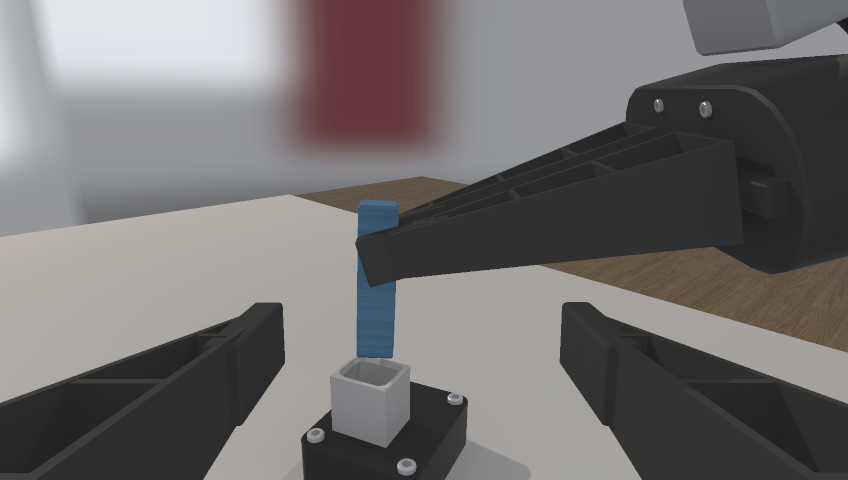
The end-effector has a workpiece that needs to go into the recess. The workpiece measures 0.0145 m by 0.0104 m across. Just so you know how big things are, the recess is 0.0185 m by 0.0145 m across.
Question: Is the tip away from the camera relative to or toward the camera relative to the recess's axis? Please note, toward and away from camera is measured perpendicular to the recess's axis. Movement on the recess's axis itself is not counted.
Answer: away
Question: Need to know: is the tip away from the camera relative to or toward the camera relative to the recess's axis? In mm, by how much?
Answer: away, 7.2 mm
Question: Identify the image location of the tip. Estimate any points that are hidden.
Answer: (375, 352)
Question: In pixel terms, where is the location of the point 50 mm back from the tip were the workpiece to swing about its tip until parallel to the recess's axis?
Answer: (373, 234)
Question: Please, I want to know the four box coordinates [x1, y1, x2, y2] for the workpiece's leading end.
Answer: [358, 346, 391, 358]
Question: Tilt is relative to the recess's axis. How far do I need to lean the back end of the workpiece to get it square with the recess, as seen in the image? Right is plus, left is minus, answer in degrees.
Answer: -2°
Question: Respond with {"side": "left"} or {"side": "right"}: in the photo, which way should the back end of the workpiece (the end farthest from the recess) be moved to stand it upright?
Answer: {"side": "left"}
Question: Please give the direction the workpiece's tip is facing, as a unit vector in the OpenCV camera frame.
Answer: [-0.05, 0.95, 0.31]
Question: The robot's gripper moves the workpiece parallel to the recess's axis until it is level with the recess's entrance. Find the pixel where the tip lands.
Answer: (375, 360)
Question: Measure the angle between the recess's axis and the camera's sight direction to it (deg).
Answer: 60°
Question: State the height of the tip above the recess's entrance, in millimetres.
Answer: 3.7 mm
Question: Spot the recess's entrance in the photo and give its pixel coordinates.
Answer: (370, 370)
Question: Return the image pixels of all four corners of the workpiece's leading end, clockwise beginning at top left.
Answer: (360, 346), (391, 347), (390, 358), (358, 357)
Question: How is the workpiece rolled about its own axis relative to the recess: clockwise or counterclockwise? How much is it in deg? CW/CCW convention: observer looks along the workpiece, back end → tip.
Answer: counterclockwise, 25°
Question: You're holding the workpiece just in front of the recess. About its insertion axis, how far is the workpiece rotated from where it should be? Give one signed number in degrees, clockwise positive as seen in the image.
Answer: -25°
